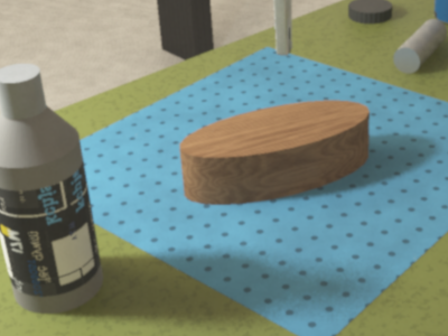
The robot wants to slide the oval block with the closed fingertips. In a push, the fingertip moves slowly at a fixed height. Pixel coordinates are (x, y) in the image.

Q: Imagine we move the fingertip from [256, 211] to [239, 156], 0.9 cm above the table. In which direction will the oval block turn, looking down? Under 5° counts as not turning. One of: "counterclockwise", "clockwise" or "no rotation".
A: clockwise
